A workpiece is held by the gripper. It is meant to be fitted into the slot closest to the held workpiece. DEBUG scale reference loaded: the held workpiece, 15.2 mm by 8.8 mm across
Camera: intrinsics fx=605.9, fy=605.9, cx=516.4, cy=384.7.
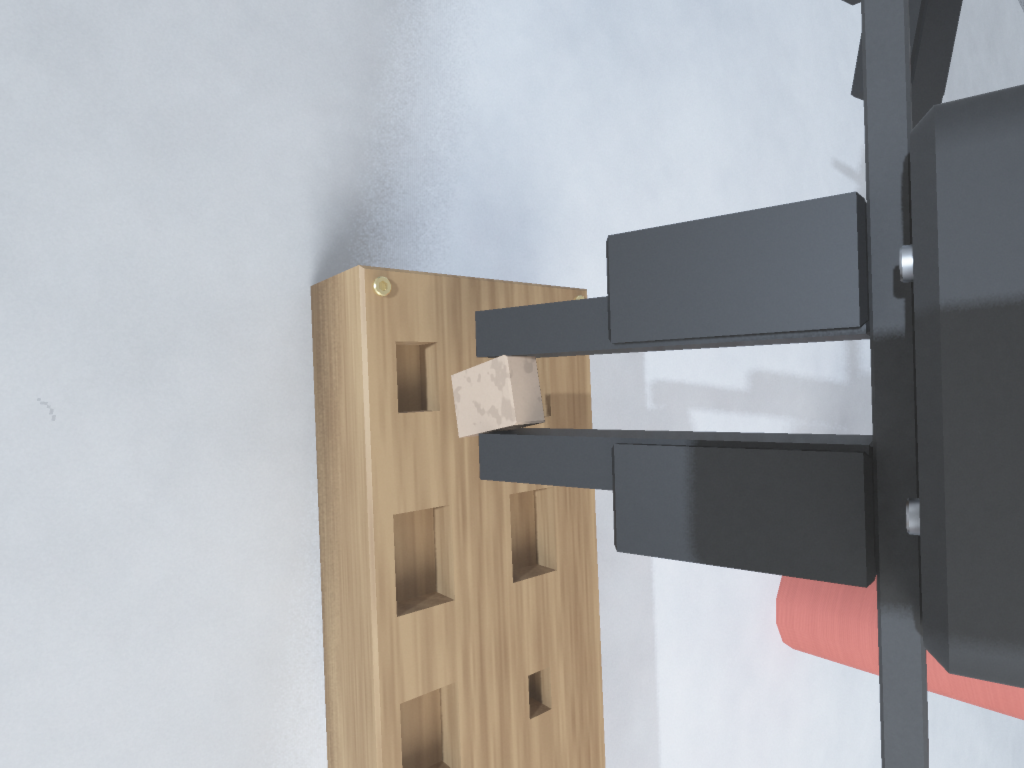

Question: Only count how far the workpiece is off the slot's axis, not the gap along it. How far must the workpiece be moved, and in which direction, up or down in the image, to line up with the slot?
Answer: 8.1 mm up
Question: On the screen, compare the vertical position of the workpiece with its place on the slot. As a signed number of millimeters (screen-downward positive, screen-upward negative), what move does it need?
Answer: -8.1 mm
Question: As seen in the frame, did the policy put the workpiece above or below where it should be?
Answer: Below
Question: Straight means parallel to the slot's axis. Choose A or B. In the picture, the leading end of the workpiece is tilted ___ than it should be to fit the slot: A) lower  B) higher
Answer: A
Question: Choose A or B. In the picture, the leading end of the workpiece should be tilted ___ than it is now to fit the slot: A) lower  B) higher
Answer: B
